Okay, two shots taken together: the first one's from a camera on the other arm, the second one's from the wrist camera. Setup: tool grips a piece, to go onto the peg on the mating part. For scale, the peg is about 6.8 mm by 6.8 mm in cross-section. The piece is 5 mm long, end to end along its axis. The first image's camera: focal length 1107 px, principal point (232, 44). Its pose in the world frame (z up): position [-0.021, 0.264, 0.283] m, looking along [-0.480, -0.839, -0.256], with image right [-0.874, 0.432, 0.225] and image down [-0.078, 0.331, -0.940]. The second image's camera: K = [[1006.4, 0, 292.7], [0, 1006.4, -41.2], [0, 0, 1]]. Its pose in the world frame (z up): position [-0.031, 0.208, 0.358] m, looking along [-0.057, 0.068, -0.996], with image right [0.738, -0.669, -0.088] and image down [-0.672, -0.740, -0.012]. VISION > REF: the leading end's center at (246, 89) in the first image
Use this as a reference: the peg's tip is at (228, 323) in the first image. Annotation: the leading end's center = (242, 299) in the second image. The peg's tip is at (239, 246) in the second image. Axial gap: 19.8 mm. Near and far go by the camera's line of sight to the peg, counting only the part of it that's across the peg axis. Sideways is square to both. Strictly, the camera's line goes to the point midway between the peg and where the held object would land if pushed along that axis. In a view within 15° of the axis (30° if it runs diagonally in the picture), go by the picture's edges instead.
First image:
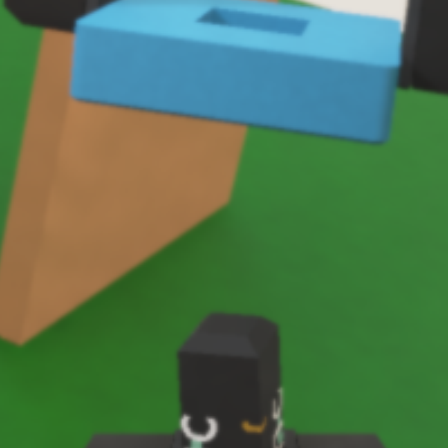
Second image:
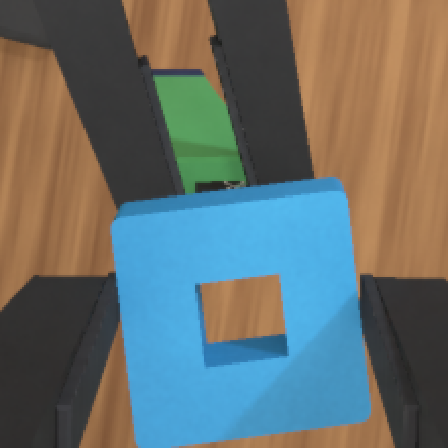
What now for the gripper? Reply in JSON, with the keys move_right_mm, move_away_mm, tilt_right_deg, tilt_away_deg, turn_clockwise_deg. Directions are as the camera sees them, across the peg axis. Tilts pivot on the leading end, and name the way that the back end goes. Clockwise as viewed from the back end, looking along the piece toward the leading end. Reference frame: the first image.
{"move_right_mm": -2.2, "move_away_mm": 1.9, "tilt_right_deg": -9, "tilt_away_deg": 3, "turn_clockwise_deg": 8}

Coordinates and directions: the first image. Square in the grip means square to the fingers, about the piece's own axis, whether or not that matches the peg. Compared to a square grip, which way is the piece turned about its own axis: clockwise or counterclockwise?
counterclockwise
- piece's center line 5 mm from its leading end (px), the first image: (254, 27)
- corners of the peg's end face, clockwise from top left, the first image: (211, 312), (261, 315), (247, 336), (195, 332)
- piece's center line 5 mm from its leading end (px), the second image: (242, 318)
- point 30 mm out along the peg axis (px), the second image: (288, 351)
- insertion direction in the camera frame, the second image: [-0.20, -0.04, 0.98]
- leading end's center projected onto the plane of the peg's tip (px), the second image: (216, 238)
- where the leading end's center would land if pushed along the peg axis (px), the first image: (256, 331)

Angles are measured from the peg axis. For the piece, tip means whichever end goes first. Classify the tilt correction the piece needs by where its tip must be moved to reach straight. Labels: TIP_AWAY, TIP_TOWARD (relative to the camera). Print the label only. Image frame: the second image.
TIP_TOWARD

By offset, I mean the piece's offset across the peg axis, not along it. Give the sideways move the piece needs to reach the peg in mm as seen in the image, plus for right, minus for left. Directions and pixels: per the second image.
+2 mm
